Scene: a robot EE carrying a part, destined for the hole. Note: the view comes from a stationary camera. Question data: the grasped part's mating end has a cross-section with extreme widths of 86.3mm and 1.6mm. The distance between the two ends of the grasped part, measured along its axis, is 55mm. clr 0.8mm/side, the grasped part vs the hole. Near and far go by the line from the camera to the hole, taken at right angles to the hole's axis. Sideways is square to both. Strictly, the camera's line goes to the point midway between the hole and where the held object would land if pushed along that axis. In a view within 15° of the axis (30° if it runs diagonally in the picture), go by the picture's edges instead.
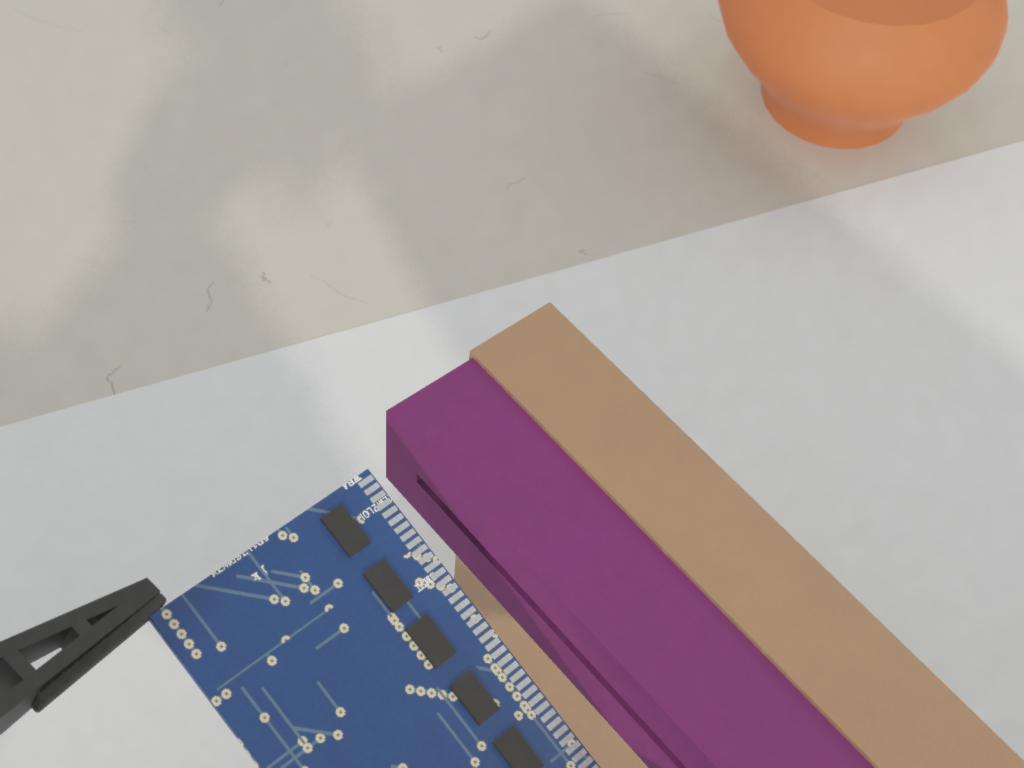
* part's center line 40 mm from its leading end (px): [347, 753]
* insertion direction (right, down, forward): [0.77, -0.48, 0.42]
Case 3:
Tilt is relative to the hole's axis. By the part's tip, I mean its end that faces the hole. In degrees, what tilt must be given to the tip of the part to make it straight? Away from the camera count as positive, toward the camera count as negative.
-7°
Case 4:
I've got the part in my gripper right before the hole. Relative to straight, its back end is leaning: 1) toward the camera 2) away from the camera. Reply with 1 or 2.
1
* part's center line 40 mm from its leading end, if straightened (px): [336, 748]
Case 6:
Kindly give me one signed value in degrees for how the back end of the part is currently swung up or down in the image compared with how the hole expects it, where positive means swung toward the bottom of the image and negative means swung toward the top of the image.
+3°
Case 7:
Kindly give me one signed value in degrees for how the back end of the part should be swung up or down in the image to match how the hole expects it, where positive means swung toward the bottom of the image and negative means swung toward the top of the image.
-3°
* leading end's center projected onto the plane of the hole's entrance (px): [546, 601]
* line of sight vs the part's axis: 64°
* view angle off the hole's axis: 69°
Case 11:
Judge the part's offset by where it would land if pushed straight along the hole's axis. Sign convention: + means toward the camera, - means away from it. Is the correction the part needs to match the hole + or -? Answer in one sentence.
The correction is -.
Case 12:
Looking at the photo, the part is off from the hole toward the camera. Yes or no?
Yes
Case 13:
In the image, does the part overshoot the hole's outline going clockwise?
Yes.
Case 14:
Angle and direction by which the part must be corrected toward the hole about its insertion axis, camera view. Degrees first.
19° counterclockwise
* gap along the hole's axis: 13 mm
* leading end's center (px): [496, 636]
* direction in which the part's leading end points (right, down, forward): [0.70, -0.48, 0.52]
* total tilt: 7°
